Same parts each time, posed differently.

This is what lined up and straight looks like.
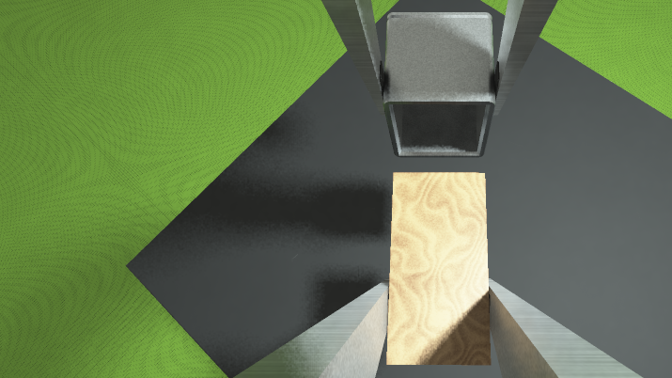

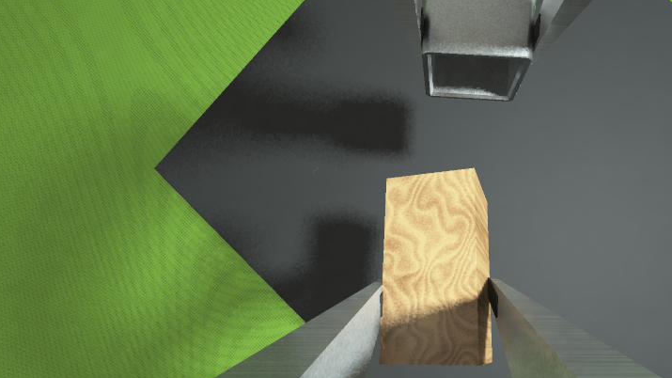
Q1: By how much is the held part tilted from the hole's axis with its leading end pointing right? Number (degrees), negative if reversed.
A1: -4
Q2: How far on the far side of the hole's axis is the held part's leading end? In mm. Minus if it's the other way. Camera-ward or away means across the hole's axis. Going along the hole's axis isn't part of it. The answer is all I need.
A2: -12.1
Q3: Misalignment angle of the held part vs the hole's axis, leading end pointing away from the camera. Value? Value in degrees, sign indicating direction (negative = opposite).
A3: 15
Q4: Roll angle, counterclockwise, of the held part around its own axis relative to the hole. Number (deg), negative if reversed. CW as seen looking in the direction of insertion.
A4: 15
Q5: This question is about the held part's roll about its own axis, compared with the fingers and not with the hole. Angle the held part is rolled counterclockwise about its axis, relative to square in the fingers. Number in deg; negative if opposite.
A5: 15

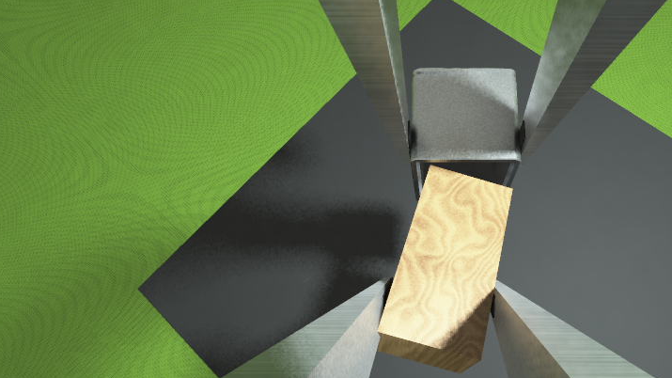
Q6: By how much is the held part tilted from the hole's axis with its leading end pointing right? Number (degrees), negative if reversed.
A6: 13
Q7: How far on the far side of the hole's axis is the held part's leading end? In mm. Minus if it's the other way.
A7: 0.4
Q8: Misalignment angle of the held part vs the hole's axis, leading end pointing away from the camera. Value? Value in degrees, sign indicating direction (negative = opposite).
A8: 13
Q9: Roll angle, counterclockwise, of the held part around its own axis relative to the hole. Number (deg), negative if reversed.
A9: -7
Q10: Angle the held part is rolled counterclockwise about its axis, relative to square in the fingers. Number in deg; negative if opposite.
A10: -9

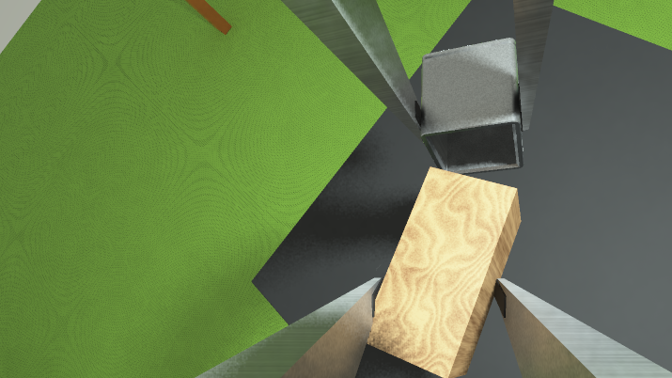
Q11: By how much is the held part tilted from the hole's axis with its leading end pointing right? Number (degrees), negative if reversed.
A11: 21
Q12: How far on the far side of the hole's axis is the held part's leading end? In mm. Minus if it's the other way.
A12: -21.3
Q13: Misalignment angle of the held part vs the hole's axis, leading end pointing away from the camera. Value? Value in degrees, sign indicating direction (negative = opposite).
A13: -2
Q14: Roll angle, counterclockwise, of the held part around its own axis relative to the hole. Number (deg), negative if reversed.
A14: 0
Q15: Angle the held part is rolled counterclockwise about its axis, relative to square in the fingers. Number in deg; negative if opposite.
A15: 15

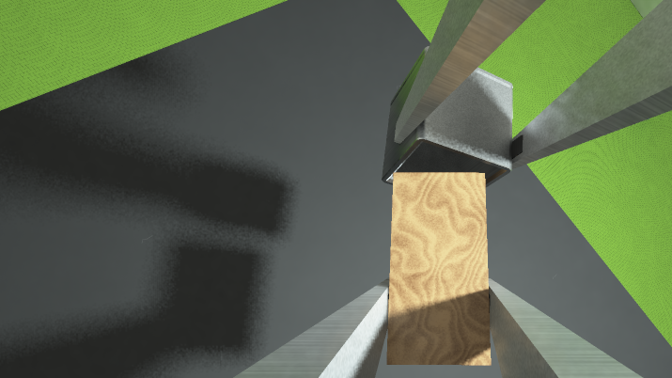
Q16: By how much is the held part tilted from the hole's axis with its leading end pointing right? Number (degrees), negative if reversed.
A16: -4
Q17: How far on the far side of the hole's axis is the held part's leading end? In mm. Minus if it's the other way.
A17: -5.2
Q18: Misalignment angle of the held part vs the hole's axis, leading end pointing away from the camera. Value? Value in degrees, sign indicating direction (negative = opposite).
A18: -1
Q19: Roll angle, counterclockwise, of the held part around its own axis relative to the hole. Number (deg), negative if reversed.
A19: 27
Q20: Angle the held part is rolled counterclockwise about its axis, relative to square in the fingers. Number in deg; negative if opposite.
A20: 0

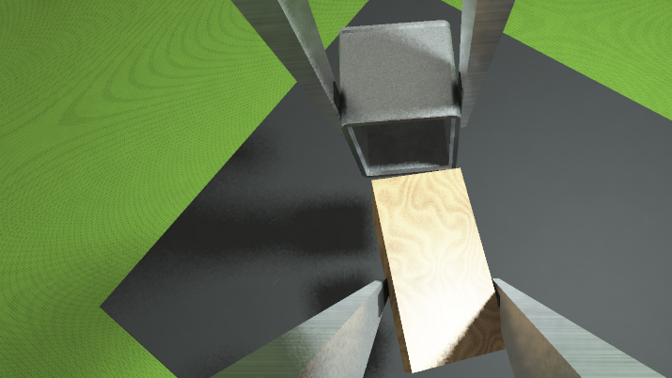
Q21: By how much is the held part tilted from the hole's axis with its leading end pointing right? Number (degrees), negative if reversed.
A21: -8
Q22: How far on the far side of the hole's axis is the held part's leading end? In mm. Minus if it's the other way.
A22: 7.1
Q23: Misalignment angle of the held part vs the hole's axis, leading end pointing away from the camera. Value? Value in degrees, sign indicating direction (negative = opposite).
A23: 0
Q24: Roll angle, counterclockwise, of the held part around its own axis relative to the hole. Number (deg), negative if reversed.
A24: -10
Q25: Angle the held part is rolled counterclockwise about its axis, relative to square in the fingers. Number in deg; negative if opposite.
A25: -9

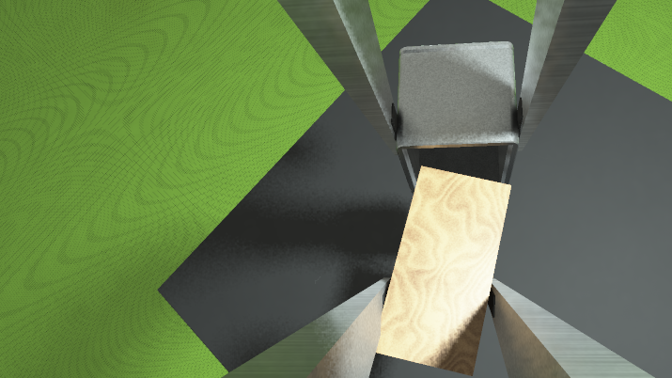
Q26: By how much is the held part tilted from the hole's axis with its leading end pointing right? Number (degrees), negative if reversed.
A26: 13
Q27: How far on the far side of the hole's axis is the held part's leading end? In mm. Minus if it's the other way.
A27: 6.7
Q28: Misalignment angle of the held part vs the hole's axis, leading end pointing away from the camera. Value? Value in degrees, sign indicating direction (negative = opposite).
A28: 0
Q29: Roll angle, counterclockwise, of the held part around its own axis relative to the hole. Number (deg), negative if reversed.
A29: -4
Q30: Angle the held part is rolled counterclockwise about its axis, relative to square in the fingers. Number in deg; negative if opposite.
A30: 0

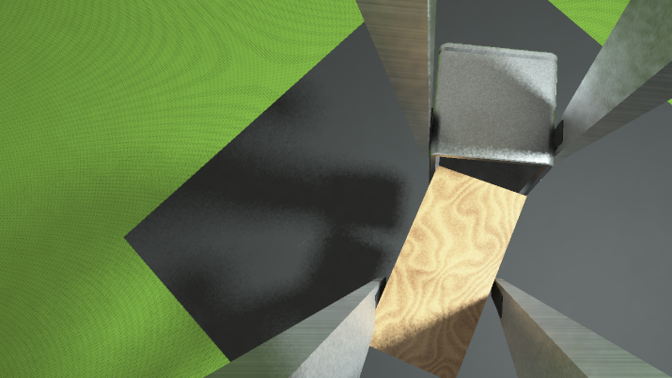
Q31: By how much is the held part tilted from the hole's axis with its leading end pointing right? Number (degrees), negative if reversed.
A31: 17
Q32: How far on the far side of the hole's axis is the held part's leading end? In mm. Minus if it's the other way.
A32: 3.0
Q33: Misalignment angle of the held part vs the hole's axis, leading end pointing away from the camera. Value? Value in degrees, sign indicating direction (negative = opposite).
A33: 2
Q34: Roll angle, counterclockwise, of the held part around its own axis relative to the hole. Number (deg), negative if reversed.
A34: 8
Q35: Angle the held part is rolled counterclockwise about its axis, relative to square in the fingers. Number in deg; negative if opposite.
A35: 6
